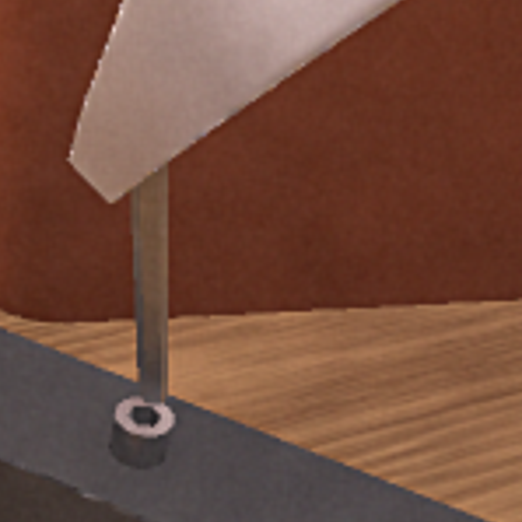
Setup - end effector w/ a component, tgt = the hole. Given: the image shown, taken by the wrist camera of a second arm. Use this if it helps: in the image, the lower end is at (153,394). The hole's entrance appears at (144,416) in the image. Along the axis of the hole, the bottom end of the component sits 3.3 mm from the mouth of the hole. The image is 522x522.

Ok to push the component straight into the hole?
Not yet. Tilt the component's rear end 7 degrees right and 19 degrees away from the camera, pivoting on its lower end. Twist it 4 degrees counterclockwise, as seen from its rear end. Then guide it straight in.

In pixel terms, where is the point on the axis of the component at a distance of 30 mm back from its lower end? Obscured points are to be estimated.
(149,198)

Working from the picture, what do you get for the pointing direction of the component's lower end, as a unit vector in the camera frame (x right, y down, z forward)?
[0.13, 0.54, 0.84]

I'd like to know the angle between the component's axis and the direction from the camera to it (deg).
33 degrees

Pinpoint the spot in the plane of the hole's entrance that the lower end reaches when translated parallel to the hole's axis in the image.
(148,418)

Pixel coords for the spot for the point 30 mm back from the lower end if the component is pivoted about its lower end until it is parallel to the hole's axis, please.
(204,134)
